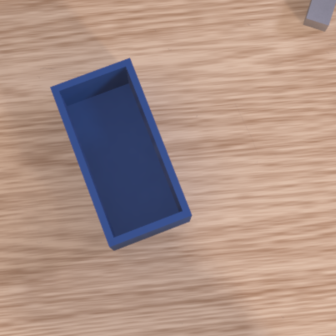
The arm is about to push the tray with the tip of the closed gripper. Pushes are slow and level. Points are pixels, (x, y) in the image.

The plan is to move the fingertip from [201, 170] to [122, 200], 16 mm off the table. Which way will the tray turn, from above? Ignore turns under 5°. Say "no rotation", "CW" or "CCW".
CW

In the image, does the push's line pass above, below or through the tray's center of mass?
Below it

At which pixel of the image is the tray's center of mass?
[122, 157]

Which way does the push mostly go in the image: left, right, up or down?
left
